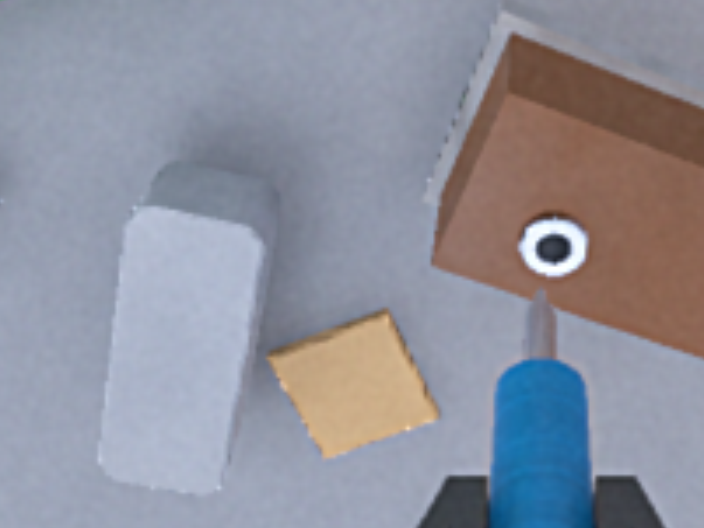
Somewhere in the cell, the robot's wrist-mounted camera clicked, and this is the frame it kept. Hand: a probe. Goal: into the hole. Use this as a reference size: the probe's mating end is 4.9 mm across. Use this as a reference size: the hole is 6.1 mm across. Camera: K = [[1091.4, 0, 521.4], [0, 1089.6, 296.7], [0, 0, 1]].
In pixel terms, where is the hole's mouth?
(553, 249)
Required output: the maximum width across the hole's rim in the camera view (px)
39 px
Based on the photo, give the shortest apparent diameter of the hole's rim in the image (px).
32 px
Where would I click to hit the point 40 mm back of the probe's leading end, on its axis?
(541, 496)
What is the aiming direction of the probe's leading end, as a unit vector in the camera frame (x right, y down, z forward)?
[0.01, -0.59, 0.81]
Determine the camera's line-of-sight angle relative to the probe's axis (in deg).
36°
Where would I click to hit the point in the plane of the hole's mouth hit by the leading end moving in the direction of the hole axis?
(540, 231)
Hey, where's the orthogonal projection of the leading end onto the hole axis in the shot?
(555, 309)
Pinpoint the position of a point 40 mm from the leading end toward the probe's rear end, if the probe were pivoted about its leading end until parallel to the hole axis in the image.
(541, 496)
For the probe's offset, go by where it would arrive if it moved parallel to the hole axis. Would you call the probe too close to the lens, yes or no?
Yes
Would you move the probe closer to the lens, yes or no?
No
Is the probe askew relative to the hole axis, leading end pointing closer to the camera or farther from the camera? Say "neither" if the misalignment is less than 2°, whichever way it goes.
neither
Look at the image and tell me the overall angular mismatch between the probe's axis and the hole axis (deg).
0°
